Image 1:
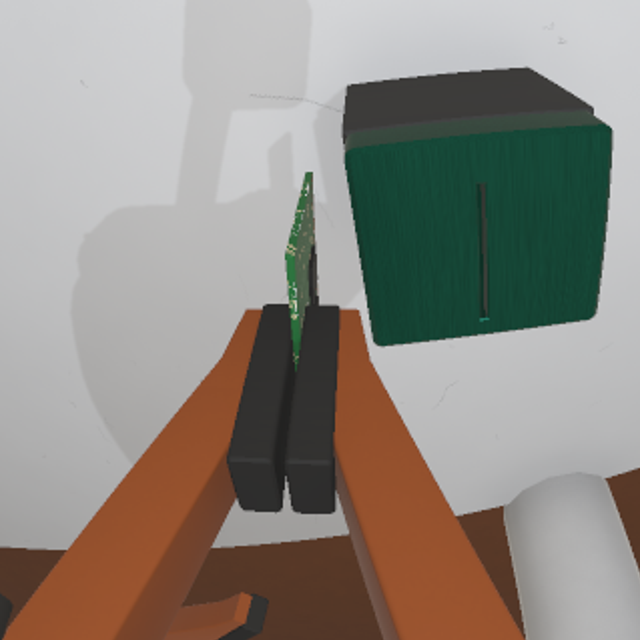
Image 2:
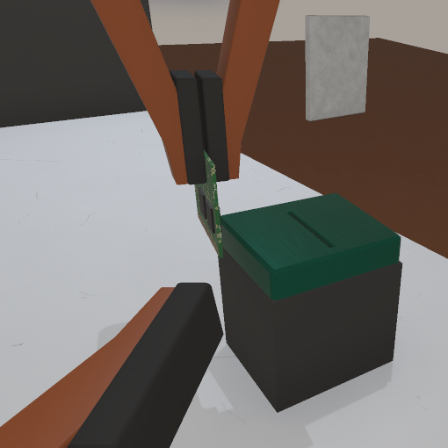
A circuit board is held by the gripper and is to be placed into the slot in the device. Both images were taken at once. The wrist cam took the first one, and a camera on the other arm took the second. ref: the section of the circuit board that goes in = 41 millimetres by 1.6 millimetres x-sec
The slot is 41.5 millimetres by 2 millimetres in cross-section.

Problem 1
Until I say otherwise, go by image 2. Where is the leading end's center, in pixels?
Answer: [210, 236]

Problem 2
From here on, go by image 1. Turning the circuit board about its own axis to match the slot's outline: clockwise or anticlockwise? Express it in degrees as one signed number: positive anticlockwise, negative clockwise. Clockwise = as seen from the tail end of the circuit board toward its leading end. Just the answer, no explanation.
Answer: 8

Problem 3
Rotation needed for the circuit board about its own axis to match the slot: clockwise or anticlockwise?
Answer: Anticlockwise

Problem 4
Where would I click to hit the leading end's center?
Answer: [312, 247]

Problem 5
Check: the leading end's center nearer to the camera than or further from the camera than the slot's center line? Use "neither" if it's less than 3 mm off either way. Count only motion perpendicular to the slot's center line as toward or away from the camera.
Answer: Nearer

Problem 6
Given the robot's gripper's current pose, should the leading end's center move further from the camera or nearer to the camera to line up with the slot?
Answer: Further

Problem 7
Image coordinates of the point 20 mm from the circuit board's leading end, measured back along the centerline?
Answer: [306, 290]

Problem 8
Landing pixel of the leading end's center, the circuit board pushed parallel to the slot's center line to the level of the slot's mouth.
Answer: [313, 243]

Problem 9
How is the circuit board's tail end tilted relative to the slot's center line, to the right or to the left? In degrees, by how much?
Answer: 0°

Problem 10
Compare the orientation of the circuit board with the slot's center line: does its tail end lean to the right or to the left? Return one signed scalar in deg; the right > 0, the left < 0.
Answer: 0

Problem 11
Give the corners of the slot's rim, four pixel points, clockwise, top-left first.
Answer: [477, 185], [485, 184], [487, 318], [480, 319]

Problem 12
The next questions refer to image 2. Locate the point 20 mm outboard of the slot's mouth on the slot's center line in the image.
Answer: [309, 189]

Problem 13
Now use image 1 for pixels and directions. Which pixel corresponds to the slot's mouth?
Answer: [483, 256]

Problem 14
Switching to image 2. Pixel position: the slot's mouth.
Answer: [309, 228]

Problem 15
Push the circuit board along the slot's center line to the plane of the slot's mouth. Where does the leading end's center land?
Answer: [210, 240]

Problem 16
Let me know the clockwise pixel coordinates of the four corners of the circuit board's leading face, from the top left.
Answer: [198, 217], [201, 217], [223, 257], [219, 258]

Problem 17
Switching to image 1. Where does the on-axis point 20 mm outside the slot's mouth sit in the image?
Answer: [500, 299]

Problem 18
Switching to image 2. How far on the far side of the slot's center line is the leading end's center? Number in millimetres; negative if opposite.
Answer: -8.3

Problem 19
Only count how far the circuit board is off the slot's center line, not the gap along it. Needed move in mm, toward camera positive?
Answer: -8.3 mm
